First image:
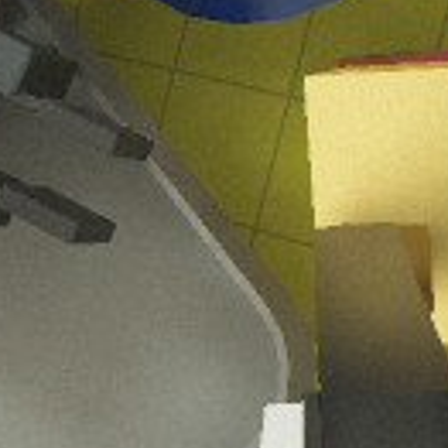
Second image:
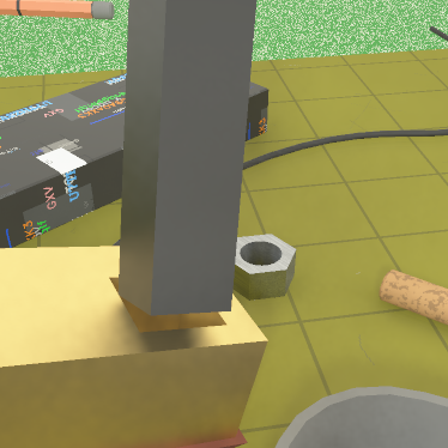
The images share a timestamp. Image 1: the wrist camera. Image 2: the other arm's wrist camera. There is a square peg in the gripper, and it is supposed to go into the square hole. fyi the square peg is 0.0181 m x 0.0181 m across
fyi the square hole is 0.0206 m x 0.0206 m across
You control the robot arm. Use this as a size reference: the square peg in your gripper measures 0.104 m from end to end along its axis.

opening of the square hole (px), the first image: (387, 268)
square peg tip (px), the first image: (355, 263)
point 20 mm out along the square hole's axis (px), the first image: (360, 291)
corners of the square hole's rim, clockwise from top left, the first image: (341, 223), (429, 223), (434, 313), (348, 310)
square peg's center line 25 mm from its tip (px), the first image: (361, 293)
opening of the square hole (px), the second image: (167, 301)
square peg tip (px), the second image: (173, 302)
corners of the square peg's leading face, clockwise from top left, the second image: (118, 294), (192, 291), (231, 311), (150, 315)
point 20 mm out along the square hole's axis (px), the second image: (185, 221)
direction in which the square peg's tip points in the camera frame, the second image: [-0.08, 0.96, 0.27]
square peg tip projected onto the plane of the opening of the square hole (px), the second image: (169, 318)
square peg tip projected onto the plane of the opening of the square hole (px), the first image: (361, 259)
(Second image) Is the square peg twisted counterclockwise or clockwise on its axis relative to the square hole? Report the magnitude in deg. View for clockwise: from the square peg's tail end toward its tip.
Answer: 0°
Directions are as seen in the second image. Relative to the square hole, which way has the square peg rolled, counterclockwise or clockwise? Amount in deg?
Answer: 0°
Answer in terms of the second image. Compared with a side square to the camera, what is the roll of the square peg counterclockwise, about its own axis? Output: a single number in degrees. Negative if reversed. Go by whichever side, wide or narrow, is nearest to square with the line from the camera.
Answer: 25
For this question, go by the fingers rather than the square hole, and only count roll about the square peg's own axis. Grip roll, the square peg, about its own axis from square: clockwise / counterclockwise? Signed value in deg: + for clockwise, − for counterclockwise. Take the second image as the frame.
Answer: 0
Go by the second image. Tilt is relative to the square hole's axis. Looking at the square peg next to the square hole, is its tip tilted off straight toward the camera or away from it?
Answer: Its tip is tilted off toward the camera.
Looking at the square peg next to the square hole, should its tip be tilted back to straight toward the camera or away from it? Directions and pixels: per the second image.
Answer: Its tip should be tilted back away from the camera.
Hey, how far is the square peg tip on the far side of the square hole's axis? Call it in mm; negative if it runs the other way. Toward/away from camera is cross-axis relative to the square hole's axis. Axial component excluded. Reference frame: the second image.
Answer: -6.4
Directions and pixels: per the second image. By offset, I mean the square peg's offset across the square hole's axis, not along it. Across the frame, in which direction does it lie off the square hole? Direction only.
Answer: right
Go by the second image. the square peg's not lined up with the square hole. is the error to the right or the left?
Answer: to the right
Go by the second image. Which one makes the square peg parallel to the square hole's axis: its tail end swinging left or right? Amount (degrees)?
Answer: 9° right
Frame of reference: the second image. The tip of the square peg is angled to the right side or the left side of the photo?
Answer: It is angled to the right side.
